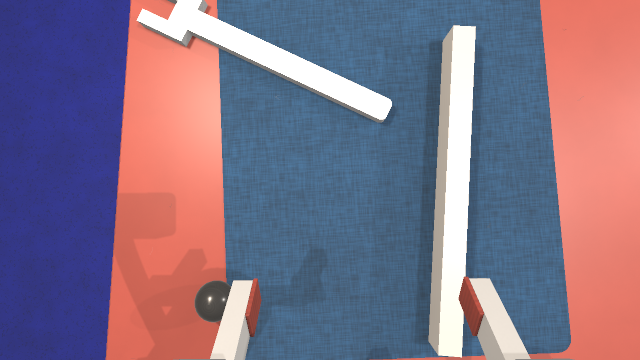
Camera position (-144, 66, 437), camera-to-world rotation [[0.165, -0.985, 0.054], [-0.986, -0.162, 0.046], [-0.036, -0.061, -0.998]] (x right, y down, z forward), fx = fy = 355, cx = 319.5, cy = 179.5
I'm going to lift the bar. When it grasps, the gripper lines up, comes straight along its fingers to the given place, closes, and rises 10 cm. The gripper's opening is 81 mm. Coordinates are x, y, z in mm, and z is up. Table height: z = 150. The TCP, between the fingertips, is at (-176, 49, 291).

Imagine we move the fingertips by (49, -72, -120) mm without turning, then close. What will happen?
It's held firmly, and lifts cleanly.

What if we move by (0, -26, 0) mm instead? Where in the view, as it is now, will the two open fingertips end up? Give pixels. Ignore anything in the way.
(323, 300) and (527, 299)

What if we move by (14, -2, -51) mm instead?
(285, 242) and (434, 240)
